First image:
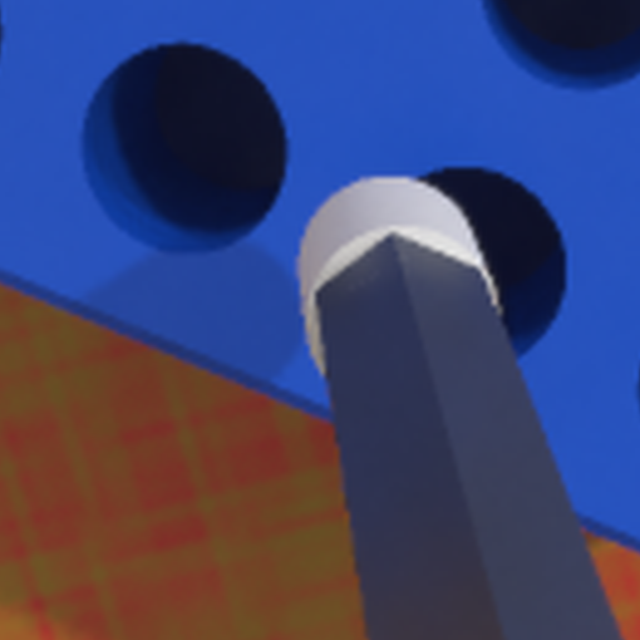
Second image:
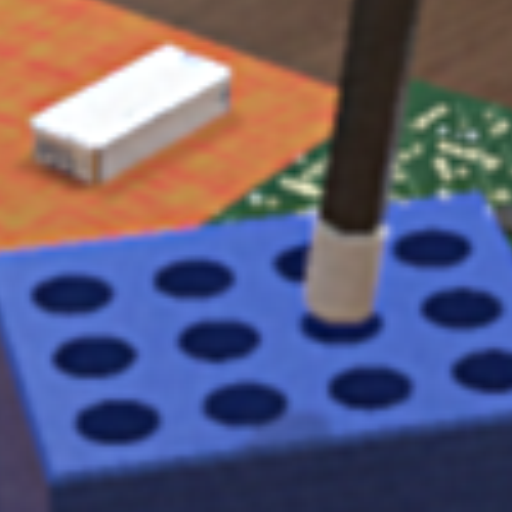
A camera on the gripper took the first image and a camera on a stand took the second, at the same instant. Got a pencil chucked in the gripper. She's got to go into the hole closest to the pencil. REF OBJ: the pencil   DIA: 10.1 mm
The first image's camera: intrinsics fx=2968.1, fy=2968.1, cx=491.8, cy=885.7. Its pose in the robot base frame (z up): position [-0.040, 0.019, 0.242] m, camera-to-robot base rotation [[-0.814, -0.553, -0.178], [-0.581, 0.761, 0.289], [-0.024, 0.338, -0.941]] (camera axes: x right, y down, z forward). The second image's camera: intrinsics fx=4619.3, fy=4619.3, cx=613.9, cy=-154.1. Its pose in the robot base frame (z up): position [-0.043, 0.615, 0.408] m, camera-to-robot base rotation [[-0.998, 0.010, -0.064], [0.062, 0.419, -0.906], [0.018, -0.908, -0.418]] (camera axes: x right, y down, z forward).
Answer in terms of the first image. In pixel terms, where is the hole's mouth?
(465, 270)
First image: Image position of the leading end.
(387, 263)
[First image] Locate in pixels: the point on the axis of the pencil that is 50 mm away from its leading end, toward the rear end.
(459, 541)
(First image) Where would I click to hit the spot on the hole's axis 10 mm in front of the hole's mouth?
(459, 295)
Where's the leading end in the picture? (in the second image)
(337, 308)
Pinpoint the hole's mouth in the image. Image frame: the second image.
(370, 387)
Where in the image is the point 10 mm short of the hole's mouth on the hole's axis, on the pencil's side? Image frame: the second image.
(369, 327)
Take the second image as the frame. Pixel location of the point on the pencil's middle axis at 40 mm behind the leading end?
(377, 61)
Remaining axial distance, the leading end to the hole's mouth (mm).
13.5 mm
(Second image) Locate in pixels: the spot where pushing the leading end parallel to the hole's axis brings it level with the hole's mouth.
(338, 389)
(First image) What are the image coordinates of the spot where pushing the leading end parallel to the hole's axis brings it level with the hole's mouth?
(400, 231)
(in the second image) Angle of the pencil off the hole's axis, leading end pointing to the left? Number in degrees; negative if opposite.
+8
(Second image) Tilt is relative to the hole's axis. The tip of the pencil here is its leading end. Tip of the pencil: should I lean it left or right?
Right.
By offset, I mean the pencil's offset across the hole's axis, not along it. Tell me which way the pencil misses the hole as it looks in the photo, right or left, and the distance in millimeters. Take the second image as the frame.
Left, 4.6 millimeters
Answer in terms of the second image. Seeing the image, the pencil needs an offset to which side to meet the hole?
The right
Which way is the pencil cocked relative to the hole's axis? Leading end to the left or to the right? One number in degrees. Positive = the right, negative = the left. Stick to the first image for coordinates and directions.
-7
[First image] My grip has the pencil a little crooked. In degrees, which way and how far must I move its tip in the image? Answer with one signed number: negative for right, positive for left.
-7°
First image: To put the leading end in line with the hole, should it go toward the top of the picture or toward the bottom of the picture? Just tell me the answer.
Down
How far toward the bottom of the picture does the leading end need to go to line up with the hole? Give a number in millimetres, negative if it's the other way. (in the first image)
+2.3
